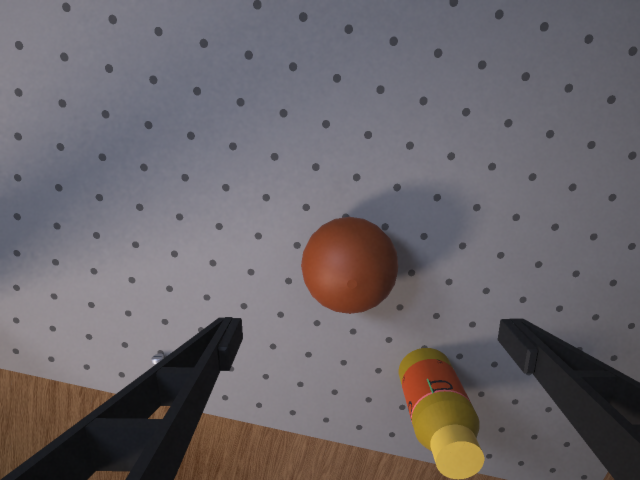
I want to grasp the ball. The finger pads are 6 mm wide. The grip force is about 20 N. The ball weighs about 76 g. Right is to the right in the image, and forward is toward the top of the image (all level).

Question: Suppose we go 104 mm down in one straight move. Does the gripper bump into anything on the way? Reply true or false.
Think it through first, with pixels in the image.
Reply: Path of the gripper's tip: (369, 328) to (349, 227)
Height above the table: 173 mm to 70 mm
Nothing is in the way.
Answer: false
